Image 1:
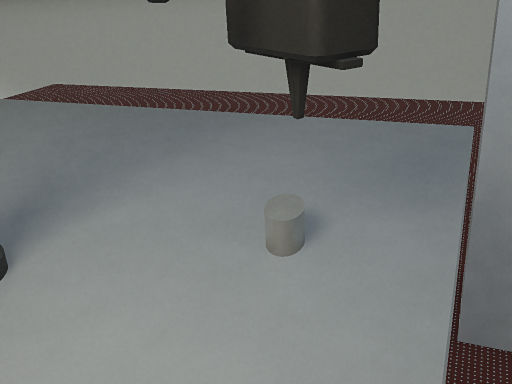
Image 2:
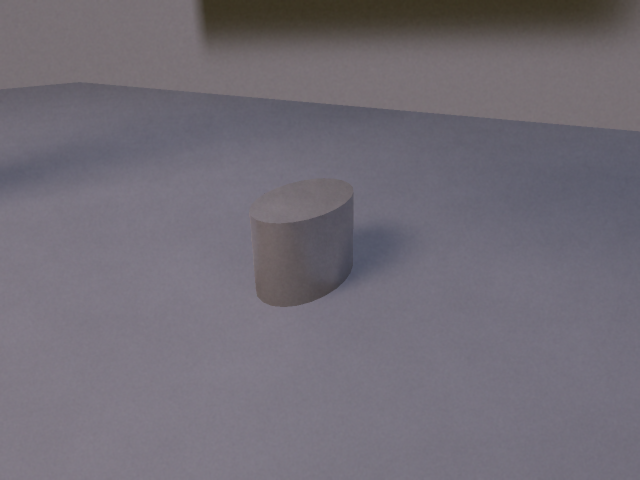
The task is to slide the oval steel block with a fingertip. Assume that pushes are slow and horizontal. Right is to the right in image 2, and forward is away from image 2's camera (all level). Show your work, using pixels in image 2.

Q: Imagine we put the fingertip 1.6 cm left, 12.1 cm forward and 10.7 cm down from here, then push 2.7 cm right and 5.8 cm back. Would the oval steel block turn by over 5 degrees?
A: Center of mass: (305, 236)
Path: (271, 173) to (318, 206)
Looking along the push, its line passes 0.9 cm left of the center of mass.
Pushing on the left turns it clockwise.
Answer: Yes.
